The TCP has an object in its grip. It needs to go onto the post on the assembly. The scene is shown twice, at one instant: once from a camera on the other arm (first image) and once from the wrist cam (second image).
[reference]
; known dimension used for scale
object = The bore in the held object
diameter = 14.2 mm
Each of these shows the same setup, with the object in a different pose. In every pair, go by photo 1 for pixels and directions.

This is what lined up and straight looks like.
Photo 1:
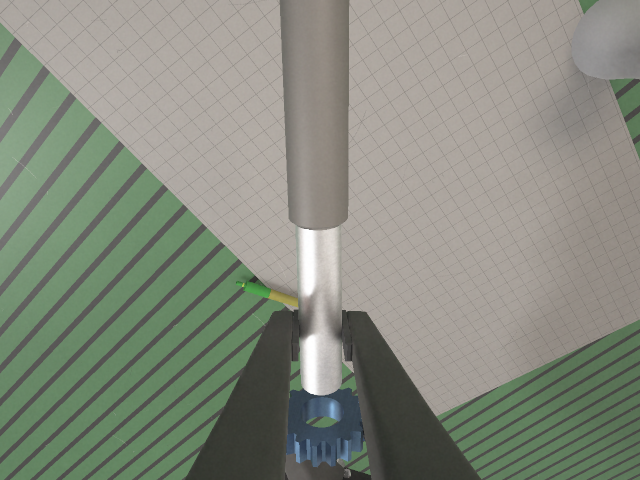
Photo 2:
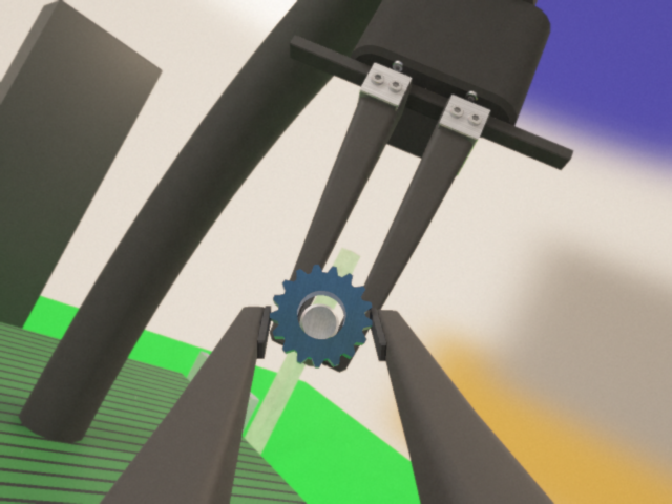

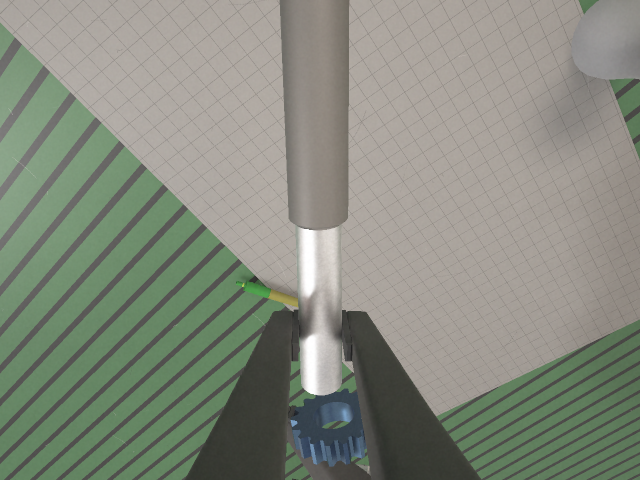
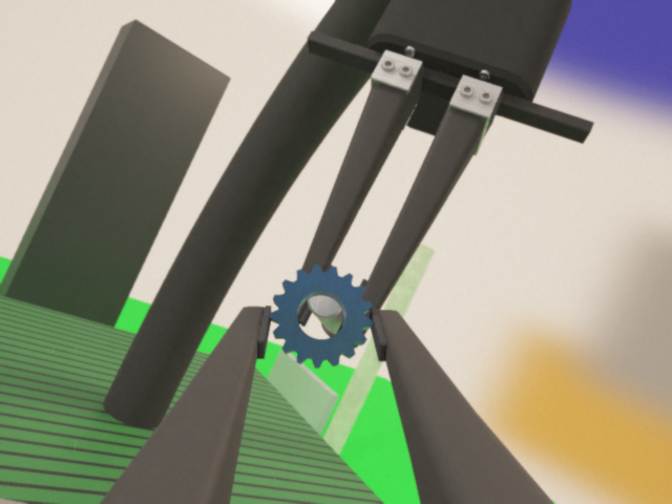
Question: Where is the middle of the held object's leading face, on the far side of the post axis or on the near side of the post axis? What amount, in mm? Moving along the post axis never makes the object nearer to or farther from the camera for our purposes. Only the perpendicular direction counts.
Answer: Far side, 8.0 mm
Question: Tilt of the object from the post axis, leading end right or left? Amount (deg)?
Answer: Left, 7.6°
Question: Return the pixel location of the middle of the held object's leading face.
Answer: (333, 414)
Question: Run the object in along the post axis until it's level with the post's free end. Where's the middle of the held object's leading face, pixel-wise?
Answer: (333, 368)
